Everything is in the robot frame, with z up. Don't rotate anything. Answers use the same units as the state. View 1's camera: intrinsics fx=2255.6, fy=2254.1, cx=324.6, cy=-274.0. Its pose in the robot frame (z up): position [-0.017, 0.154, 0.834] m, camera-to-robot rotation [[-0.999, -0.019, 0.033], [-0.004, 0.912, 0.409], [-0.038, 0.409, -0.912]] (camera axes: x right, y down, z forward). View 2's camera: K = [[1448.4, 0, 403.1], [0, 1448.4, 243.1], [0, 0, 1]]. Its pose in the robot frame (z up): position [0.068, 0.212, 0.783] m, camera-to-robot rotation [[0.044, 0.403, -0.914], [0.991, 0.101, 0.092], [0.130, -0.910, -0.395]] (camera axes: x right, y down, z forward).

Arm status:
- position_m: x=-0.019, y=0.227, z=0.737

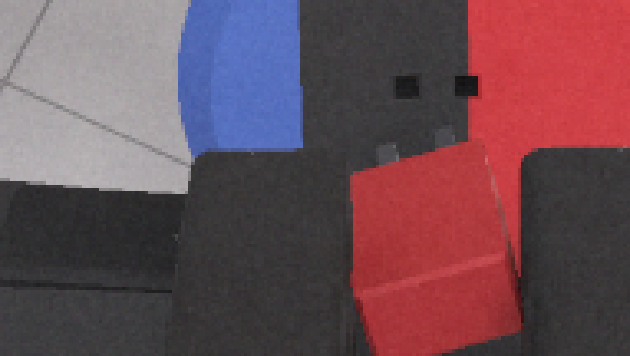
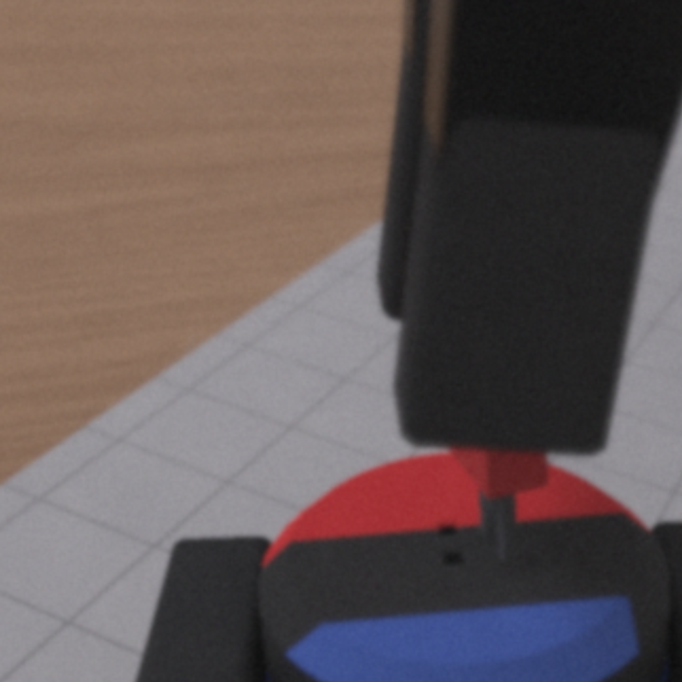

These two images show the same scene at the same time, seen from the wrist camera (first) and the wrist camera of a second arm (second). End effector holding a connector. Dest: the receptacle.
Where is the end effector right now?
x=-0.019, y=0.227, z=0.737
